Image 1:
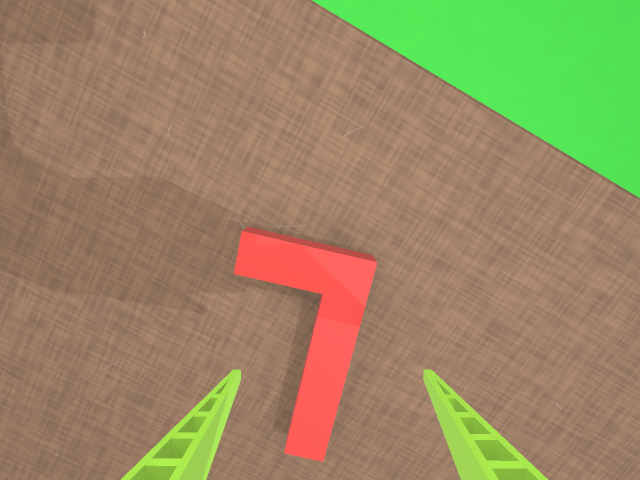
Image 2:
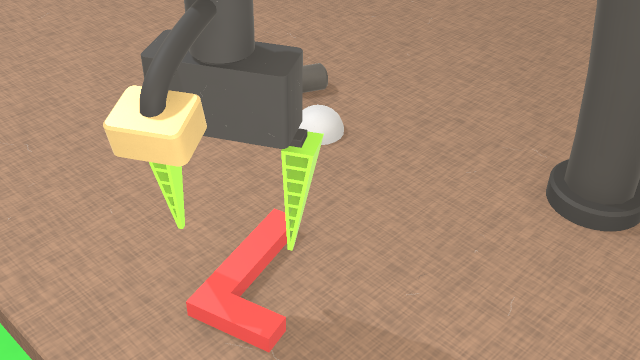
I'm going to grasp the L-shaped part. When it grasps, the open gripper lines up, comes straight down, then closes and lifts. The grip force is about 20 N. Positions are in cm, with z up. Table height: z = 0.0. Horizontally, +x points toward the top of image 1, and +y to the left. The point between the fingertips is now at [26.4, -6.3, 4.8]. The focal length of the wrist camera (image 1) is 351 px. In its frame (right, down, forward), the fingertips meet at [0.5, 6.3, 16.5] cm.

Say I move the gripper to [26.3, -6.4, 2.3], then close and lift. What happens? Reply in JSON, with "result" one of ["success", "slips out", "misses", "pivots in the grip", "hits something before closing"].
{"result": "misses"}

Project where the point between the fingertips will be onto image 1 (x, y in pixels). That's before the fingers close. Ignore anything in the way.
[334, 349]

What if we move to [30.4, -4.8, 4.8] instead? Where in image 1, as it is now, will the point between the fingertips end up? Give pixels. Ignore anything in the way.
[299, 293]

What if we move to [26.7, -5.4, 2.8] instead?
[314, 347]

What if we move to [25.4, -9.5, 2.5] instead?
[391, 366]
